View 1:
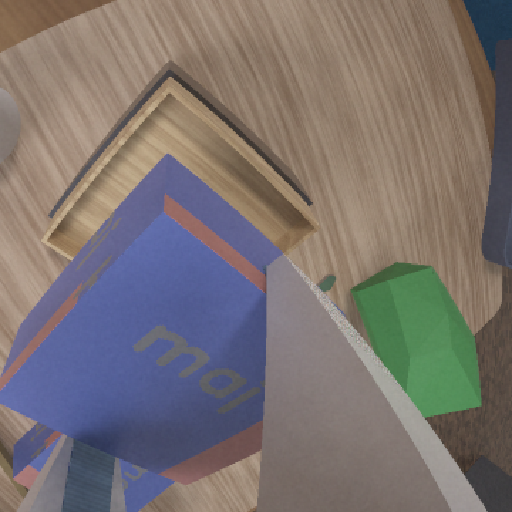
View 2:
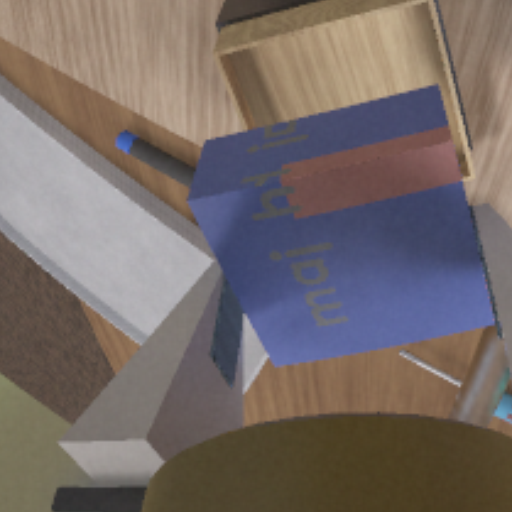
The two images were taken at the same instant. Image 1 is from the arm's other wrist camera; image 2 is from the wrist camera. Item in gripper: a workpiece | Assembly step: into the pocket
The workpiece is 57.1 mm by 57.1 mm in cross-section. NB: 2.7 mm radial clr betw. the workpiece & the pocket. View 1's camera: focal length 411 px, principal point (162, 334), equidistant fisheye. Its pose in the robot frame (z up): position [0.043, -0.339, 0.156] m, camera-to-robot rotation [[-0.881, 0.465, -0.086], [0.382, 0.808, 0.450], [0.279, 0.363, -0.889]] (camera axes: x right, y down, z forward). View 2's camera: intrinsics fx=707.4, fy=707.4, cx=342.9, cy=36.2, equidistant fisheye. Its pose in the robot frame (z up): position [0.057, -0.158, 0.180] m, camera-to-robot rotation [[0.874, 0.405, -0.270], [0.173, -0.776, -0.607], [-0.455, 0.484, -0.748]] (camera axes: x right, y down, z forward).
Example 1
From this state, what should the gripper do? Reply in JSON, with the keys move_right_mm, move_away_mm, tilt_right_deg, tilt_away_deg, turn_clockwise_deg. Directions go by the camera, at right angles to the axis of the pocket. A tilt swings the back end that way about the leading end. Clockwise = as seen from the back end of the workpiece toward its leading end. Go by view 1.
{"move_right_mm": -0.1, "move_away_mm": 0.3, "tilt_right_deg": 0, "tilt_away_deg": 0, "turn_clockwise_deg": 0}
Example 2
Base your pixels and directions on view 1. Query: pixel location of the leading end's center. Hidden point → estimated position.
(180, 317)
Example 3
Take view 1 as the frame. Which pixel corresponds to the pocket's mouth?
(179, 230)
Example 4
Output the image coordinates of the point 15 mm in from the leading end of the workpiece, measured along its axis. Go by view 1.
(179, 365)
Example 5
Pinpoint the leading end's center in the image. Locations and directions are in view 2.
(351, 206)
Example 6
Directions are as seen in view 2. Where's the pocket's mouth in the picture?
(350, 120)
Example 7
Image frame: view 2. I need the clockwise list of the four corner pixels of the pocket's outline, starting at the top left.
(218, 55), (428, 1), (470, 176), (285, 218)
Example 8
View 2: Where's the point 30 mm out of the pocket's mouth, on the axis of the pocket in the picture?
(351, 178)
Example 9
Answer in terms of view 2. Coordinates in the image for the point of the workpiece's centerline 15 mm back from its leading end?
(352, 245)
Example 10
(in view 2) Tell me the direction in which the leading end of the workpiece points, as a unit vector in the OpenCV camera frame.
[0.00, -0.42, 0.91]
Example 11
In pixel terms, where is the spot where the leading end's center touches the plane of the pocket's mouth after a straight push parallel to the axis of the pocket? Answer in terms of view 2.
(349, 120)
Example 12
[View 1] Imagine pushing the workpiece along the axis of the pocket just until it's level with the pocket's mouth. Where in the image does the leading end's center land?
(179, 229)
